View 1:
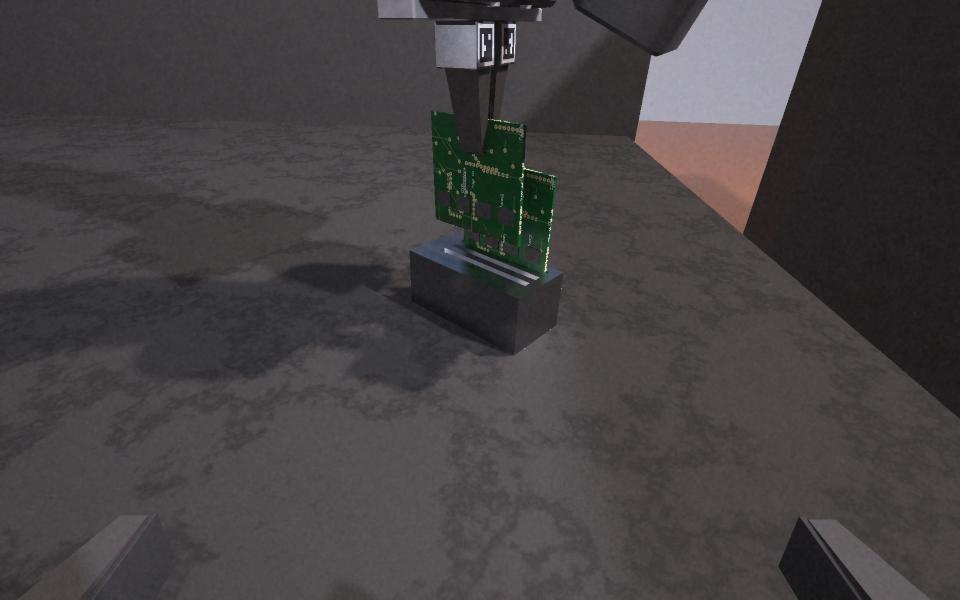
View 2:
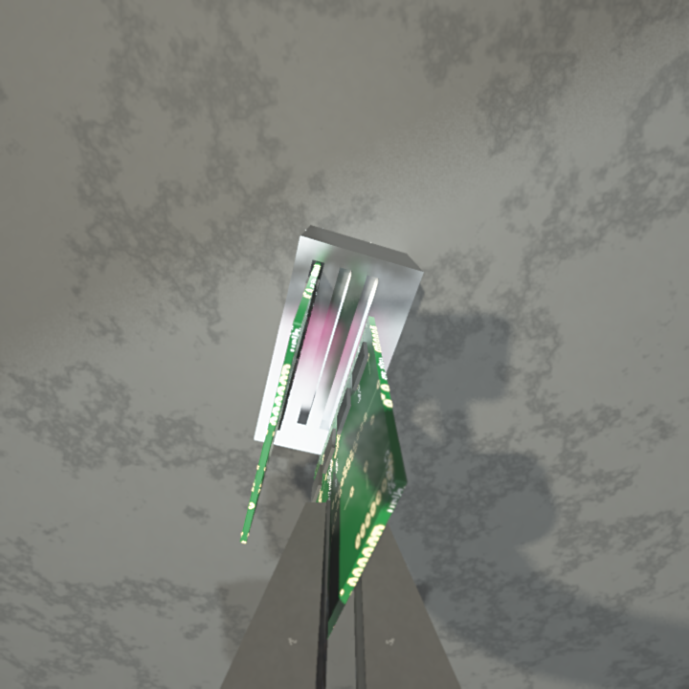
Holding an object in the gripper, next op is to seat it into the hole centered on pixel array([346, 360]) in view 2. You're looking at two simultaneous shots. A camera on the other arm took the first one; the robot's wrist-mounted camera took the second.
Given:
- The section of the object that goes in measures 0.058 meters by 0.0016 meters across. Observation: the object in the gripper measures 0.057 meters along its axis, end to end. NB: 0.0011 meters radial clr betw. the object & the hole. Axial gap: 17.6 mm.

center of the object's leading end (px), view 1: [475, 232]
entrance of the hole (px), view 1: [482, 265]
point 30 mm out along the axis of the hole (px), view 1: [484, 212]
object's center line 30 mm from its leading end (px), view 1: [475, 174]
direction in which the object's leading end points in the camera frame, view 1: [0.00, 0.86, 0.50]
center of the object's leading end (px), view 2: [341, 402]
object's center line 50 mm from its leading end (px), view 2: [339, 567]
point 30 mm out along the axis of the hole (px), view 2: [346, 411]
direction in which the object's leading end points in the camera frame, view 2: [0.00, -0.44, 0.90]
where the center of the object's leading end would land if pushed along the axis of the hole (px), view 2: [341, 374]
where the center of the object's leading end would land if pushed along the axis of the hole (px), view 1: [474, 262]
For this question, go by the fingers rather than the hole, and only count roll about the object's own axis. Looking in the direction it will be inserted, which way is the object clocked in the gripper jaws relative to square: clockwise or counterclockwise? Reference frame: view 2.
Clockwise
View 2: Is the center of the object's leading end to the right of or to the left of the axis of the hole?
left
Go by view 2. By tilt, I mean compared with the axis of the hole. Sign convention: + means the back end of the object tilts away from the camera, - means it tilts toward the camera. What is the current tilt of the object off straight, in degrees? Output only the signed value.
+2
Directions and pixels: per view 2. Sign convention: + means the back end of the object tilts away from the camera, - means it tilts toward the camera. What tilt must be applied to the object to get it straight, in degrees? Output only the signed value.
-2
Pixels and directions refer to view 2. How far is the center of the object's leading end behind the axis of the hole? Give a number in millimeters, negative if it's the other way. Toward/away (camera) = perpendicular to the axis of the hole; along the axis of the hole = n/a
5
